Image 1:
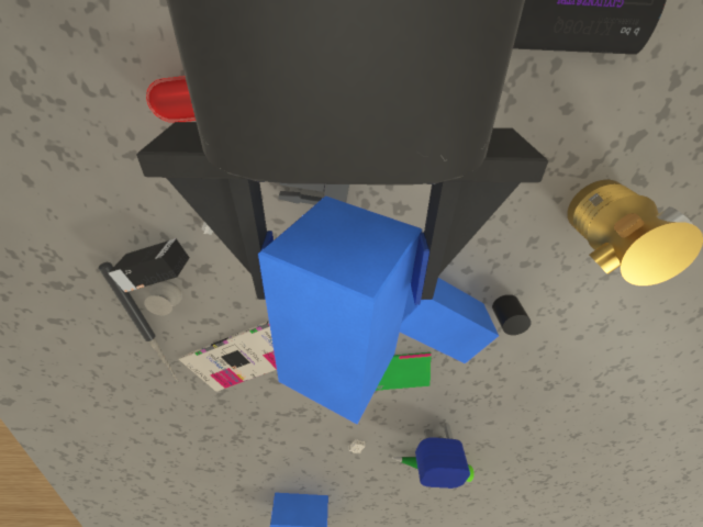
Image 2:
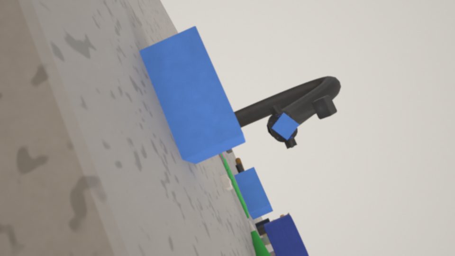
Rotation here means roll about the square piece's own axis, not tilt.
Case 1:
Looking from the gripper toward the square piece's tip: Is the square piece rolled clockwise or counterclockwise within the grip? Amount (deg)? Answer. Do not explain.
29° clockwise
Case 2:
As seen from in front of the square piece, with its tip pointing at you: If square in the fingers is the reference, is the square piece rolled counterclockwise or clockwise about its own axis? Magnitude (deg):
29° counterclockwise
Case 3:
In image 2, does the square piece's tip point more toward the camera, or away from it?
toward
